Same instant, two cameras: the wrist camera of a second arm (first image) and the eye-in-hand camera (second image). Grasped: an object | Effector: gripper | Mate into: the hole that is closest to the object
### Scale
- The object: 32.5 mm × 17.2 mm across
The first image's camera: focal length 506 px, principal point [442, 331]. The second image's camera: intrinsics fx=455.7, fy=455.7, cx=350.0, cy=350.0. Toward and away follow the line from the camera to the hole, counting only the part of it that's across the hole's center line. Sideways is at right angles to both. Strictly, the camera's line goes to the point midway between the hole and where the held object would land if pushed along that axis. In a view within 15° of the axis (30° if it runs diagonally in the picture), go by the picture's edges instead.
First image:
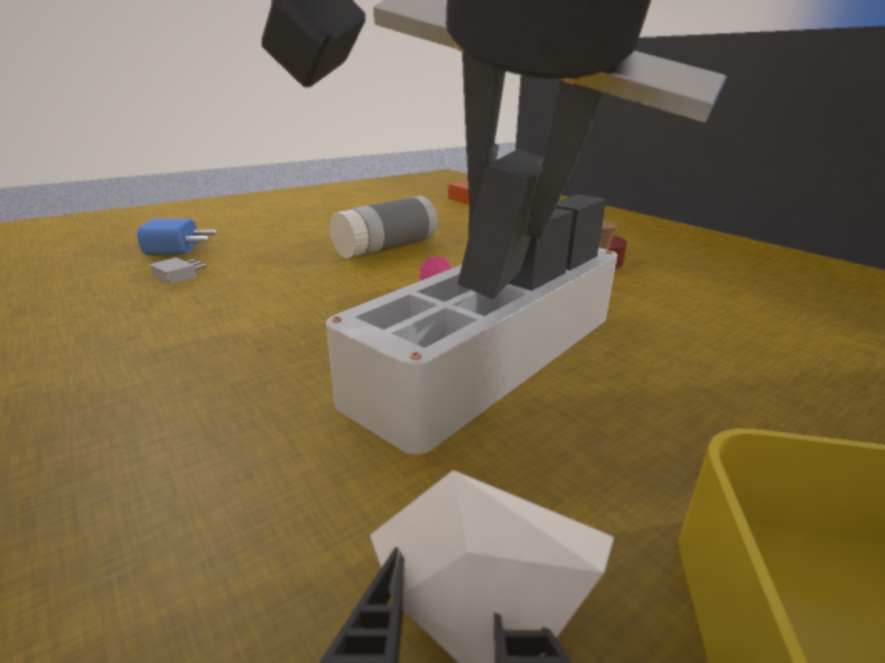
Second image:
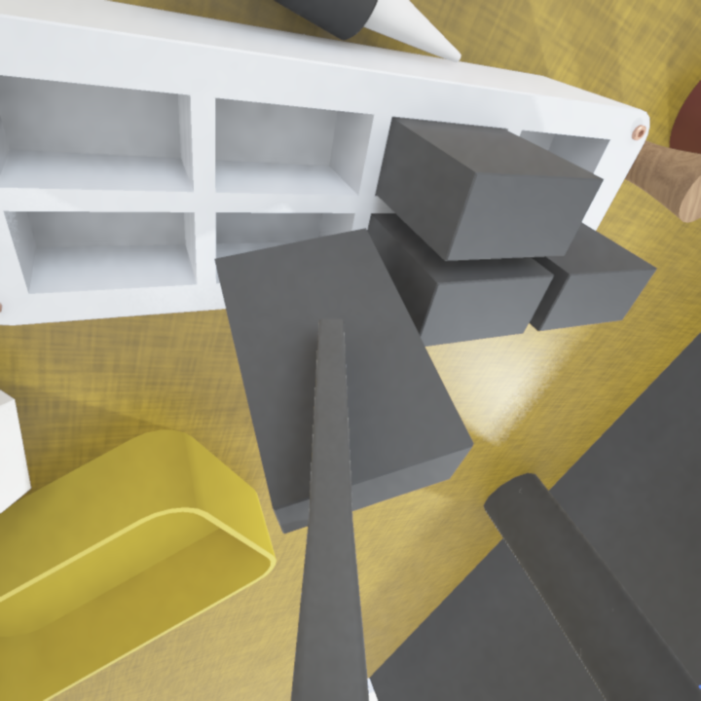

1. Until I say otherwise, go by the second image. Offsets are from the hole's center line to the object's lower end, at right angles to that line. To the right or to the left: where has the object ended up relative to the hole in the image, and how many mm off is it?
To the left, 1 mm
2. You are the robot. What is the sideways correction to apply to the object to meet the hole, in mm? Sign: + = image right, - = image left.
+1 mm
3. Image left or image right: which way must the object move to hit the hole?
Image right
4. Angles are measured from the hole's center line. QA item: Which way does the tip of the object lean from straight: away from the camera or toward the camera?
The tip leans 12° toward the camera.
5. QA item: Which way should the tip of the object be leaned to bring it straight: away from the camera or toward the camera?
The tip should be leaned 12° away from the camera.
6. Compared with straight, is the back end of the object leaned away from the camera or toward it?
Away from the camera
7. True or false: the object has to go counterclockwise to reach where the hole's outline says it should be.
False.
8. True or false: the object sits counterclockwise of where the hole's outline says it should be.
True.
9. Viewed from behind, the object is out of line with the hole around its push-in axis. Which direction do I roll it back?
Clockwise
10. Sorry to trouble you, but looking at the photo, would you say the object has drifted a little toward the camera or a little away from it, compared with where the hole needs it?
toward
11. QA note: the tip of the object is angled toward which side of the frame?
Right
